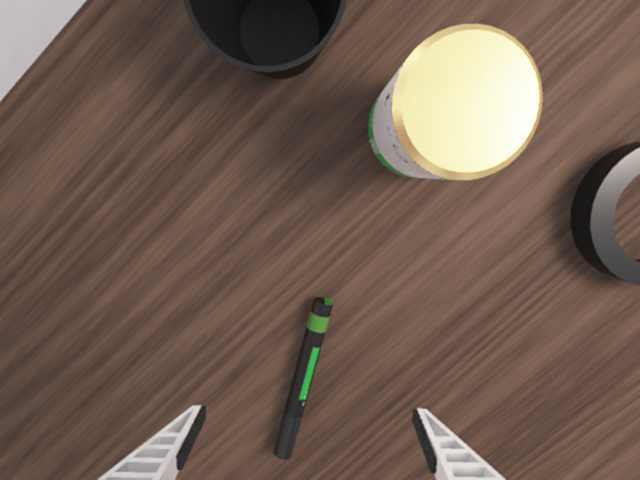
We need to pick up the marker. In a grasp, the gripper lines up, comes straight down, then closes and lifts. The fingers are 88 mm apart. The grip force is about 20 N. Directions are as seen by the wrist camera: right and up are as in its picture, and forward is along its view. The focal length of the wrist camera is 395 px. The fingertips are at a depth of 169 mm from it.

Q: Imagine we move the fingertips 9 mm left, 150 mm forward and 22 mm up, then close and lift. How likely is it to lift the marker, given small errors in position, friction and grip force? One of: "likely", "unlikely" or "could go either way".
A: likely

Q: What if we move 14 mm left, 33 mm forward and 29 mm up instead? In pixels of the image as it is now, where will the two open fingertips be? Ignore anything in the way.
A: (196, 326) and (369, 329)

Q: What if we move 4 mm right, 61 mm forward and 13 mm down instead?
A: (243, 387) and (394, 389)

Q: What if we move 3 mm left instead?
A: (198, 411) and (404, 414)

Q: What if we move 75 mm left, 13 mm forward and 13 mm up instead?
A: (50, 370) and (242, 373)
